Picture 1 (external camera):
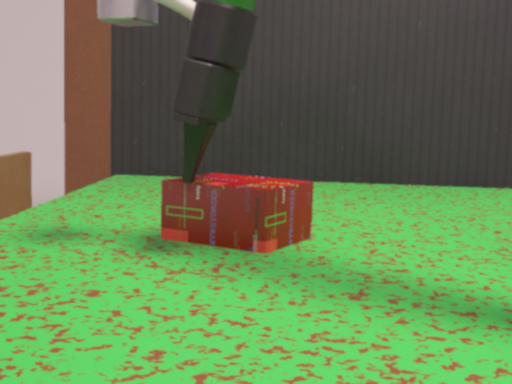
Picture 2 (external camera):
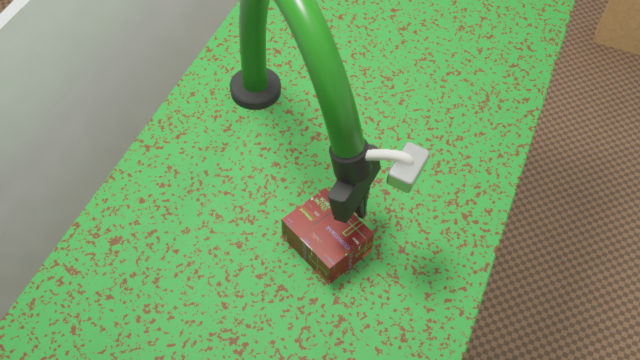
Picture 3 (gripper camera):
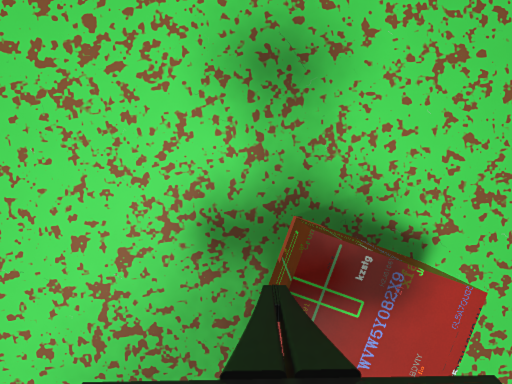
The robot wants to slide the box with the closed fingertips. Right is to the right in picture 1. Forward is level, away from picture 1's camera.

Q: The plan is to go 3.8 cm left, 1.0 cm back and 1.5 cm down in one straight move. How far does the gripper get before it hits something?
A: All the way
